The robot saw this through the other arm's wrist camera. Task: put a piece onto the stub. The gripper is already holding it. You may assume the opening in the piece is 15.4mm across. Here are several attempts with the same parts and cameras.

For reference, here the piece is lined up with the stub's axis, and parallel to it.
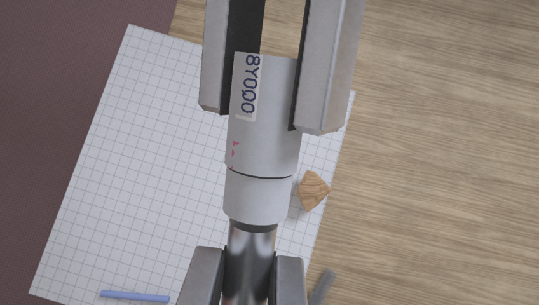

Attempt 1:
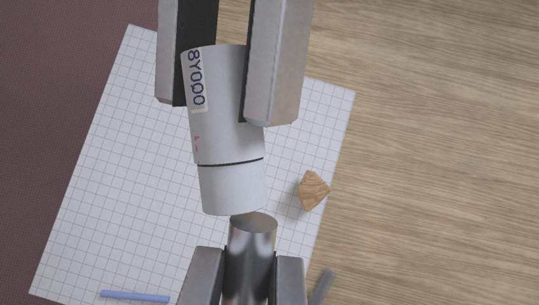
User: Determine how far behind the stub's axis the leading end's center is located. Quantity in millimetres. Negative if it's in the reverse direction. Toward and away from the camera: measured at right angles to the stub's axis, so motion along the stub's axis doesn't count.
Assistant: -0.3

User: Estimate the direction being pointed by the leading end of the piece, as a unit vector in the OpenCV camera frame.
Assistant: [0.10, 0.99, 0.10]

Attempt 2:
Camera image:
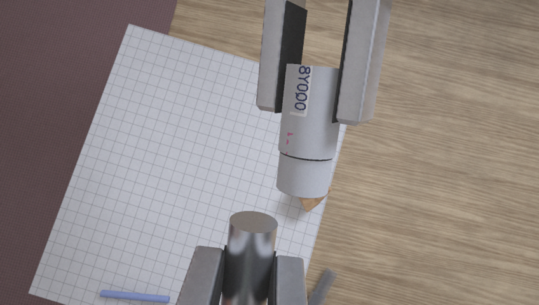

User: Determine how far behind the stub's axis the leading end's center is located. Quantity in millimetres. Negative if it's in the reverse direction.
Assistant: 28.5

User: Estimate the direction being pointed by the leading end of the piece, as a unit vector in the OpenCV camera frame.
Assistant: [-0.10, 0.97, 0.22]

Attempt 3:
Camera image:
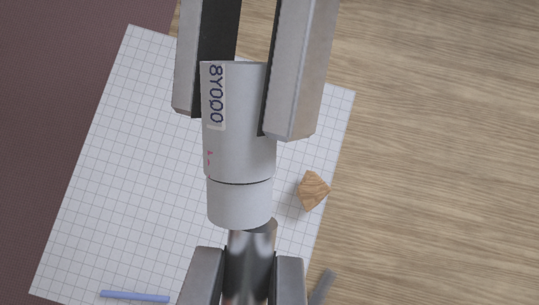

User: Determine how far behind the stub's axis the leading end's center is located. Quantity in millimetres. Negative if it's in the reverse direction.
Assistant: 1.3

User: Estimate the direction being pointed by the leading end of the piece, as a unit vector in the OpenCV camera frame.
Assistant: [-0.03, 0.96, 0.28]
